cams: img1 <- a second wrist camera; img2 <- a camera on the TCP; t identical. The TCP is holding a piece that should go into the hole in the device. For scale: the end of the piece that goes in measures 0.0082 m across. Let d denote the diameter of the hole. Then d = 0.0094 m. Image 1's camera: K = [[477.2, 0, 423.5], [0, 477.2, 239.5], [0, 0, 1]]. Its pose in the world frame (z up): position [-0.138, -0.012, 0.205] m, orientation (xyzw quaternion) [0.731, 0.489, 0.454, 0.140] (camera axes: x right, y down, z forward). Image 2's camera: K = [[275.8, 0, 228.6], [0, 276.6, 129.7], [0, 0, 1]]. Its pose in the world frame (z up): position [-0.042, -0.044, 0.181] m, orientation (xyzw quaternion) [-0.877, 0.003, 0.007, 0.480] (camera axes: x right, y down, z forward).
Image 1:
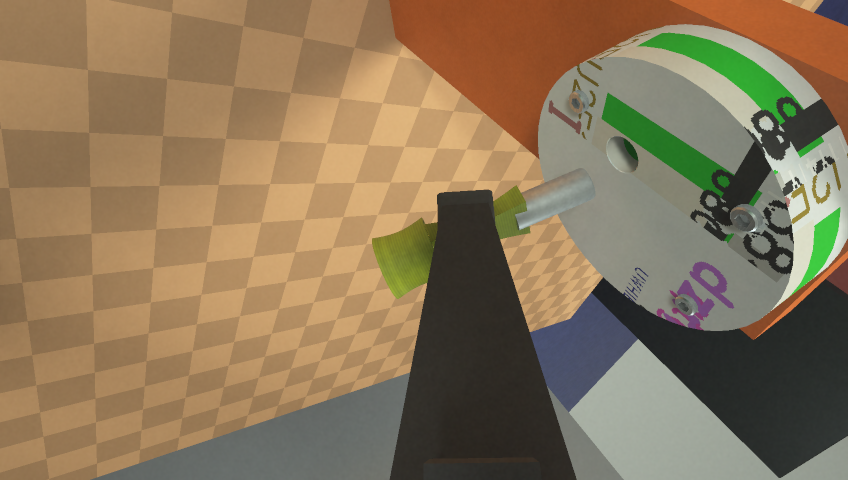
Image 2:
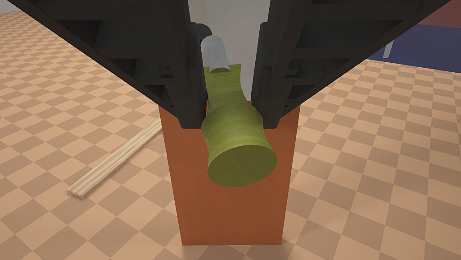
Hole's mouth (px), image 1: [621, 155]
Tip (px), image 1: [587, 182]
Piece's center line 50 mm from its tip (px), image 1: [397, 263]
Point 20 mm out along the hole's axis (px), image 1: [555, 193]
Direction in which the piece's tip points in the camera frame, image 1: [0.92, -0.39, -0.05]
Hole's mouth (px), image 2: [200, 36]
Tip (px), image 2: [211, 45]
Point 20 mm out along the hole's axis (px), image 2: [194, 52]
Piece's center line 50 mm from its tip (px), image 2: [240, 156]
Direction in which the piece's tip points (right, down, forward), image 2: [-0.17, -0.73, 0.66]
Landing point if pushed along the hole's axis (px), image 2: [213, 39]
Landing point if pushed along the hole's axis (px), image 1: [614, 167]

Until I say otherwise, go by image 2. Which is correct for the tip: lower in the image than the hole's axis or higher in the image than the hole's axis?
Lower

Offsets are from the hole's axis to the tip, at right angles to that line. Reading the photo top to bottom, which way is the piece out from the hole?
Toward the bottom

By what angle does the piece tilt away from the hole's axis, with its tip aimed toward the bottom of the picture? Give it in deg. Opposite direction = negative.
-15

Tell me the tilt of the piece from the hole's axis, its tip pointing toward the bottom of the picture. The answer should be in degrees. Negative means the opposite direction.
-15

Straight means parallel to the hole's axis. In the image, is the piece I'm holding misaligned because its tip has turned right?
No
